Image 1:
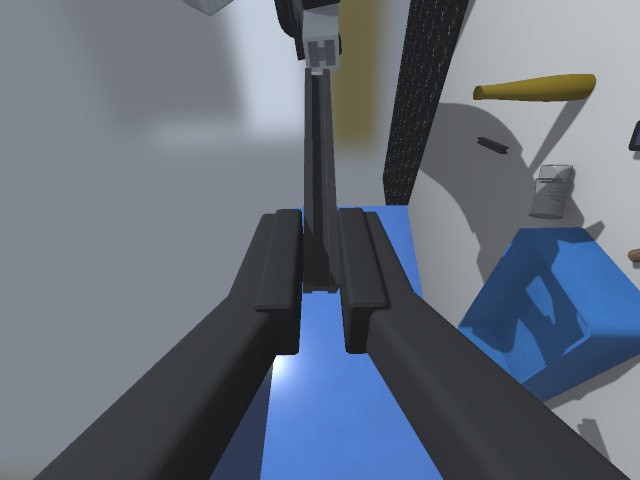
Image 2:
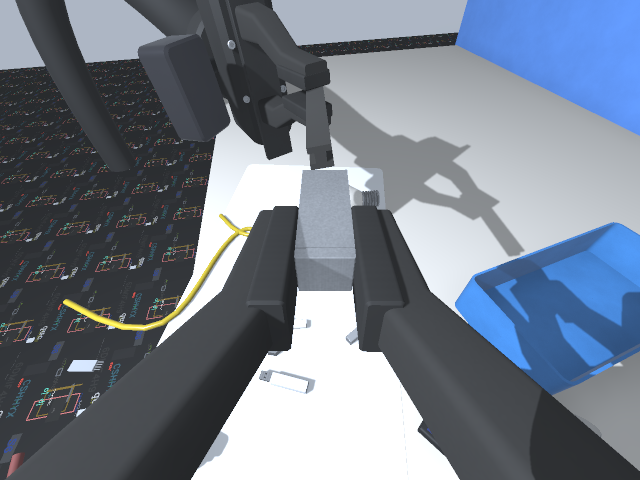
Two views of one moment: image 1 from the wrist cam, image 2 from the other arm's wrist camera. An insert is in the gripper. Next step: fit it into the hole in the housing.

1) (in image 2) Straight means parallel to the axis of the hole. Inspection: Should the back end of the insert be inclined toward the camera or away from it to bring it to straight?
The back end should be inclined 2° toward the camera.

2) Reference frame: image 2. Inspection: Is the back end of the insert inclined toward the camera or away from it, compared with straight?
The back end is inclined 2° away from the camera.

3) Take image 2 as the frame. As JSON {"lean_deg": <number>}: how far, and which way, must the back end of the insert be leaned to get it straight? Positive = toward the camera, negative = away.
{"lean_deg": 2}

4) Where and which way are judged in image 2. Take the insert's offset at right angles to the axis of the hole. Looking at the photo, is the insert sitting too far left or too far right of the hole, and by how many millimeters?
Too far left, 2 mm

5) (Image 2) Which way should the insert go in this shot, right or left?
It should go right.

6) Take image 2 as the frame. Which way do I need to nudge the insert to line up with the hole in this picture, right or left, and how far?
Right, 2 mm

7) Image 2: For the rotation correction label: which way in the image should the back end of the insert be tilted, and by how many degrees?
Right, 3°

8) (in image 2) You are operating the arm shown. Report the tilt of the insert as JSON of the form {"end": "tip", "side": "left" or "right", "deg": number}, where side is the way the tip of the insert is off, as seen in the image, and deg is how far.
{"end": "tip", "side": "right", "deg": 3}

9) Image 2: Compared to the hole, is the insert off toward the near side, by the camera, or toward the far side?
Toward the near side, 2 mm.

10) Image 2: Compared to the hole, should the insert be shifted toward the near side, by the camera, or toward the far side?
Toward the far side, 2 mm.

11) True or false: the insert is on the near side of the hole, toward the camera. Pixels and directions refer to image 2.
True
